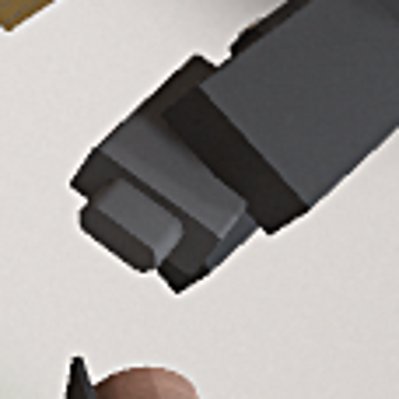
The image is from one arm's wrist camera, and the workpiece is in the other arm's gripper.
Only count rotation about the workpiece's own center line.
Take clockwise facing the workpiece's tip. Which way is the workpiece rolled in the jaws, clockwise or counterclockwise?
Counterclockwise

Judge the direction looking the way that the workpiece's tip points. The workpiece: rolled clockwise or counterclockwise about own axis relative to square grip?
Clockwise
